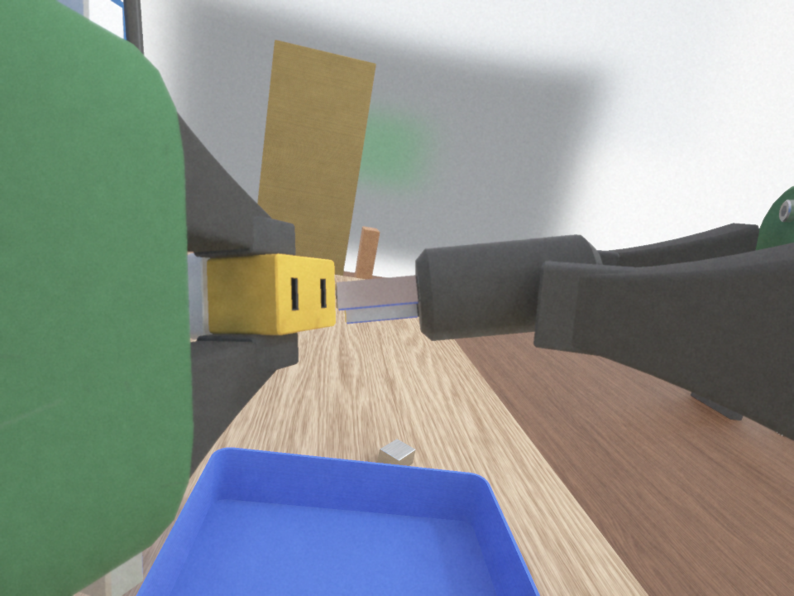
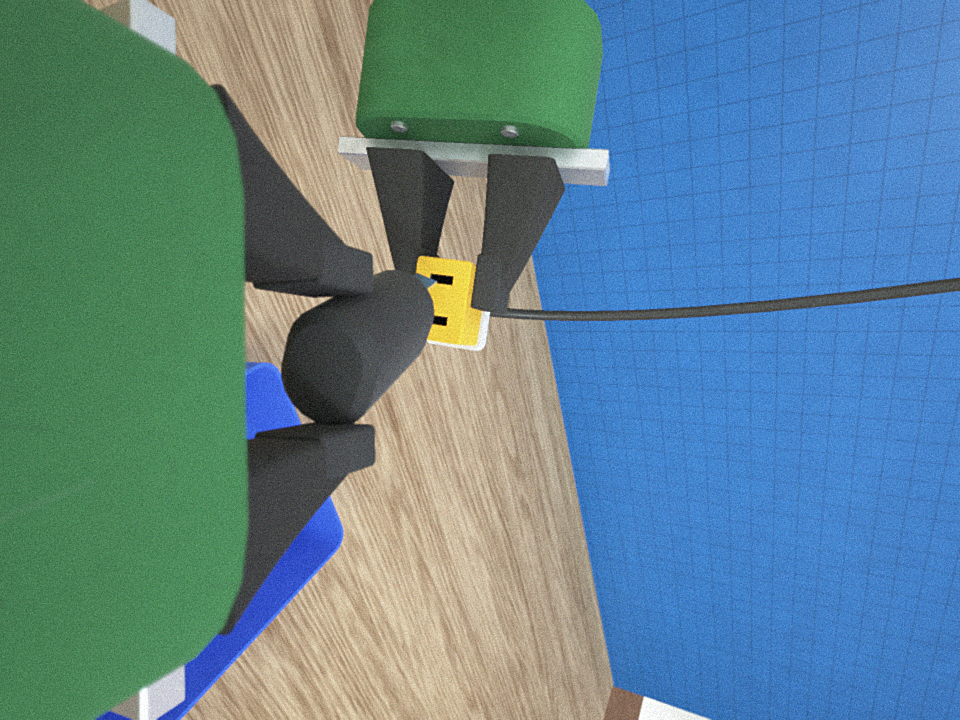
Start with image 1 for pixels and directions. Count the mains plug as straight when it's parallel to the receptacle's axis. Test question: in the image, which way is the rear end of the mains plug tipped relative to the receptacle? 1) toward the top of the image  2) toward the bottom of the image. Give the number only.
1

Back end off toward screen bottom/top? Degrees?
Toward screen top, 4°

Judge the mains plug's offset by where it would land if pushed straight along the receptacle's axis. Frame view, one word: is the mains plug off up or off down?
down

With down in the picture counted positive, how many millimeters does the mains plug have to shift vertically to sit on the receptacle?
-2.7 mm

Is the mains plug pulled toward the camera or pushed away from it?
pushed

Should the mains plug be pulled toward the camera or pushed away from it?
pulled

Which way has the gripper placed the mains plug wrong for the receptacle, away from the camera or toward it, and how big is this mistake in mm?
Away from the camera, 0.8 mm.

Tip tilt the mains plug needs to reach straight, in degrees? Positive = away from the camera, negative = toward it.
+21°
